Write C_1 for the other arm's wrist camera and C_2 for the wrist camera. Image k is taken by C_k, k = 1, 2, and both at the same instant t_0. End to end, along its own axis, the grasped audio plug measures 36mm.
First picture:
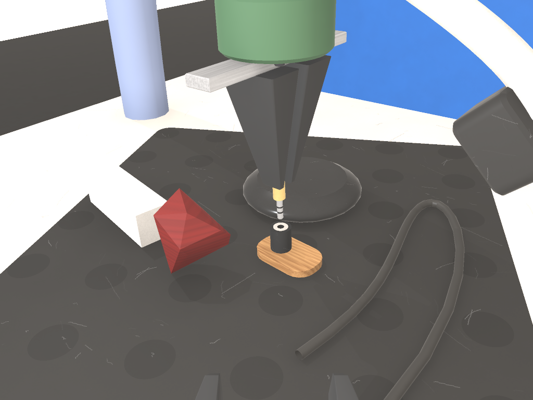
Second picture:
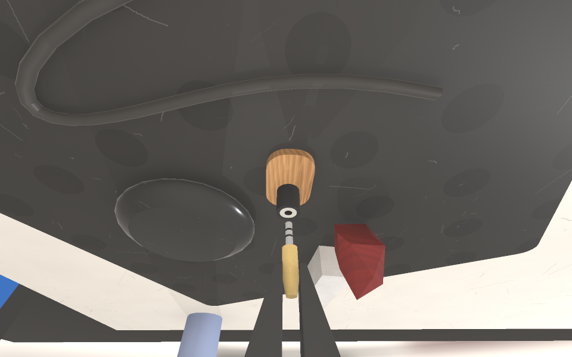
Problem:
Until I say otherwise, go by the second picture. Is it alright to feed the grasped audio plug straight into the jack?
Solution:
Yes. It's lined up and straight, so slide it straight in.
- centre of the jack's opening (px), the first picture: [280, 226]
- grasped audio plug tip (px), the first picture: [280, 218]
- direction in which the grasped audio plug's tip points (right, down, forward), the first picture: [0.06, 0.86, 0.51]
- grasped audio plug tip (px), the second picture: [288, 222]
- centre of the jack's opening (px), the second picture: [288, 212]
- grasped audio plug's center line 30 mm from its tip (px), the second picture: [291, 282]
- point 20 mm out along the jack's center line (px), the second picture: [288, 247]
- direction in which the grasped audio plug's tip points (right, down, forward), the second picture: [-0.03, -0.72, 0.69]
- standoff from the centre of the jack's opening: 6.1 mm
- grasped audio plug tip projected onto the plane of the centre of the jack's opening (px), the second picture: [288, 212]
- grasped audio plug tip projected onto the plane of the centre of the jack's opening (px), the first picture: [280, 226]
